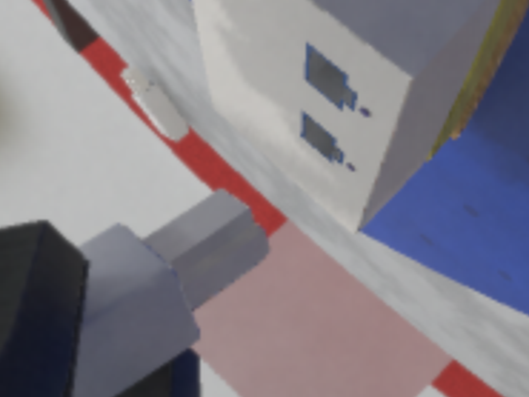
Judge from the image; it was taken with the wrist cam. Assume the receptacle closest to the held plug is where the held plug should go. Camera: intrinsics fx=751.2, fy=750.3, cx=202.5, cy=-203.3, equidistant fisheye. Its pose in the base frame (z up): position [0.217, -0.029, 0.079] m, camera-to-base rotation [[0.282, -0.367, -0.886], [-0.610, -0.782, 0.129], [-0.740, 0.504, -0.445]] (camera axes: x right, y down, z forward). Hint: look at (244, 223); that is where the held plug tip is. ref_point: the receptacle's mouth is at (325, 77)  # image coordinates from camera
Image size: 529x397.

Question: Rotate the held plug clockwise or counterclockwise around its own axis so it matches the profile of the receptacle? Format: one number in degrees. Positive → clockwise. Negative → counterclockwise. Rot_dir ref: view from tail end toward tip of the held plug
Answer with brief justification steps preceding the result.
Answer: Across its tip, its midline runs from (225, 211) to (263, 236)
Matched to the receptacle, that would run from (224, 202) to (263, 244)
So it's rolled about 29° counterclockwise
Answer: 29
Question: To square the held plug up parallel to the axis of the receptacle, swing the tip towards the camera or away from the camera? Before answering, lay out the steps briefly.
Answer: If it were straight, the held plug would be seen about 82° from end-on
It's seen about 70° from end-on
Its tail end leans 82 - 70 = 12° towards the camera, so its tip points away from the camera
Answer: Towards
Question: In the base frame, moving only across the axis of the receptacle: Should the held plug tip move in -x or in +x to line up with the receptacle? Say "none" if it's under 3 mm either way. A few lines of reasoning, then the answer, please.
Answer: Move right ≈ -8.0 mm, along [0.31, -0.95, 0.00]
Move away from the camera ≈ -2.2 mm, along [-0.95, -0.31, 0.00]
x: -8.0 × 0.31 + -2.2 × -0.95 = -0.4 mm
Answer: none
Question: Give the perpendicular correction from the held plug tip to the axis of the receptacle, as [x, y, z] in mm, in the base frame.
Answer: [-0.5, 8.3, 0.0]
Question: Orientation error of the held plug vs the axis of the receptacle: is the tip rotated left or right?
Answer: Right
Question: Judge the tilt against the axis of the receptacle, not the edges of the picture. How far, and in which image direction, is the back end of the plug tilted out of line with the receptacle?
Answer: 6° to the left
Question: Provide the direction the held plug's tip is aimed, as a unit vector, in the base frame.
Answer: [-0.16, -0.16, -0.97]
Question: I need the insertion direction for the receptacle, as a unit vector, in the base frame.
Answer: [0.00, 0.00, -1.00]
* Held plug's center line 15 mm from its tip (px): (161, 280)
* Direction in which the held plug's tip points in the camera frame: [0.77, -0.30, 0.56]
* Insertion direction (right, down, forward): [0.74, -0.50, 0.44]
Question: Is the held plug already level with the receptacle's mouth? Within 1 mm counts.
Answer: No
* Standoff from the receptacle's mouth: 24.3 mm
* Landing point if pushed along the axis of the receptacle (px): (357, 116)
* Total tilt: 13 deg
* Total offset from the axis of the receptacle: 8.3 mm
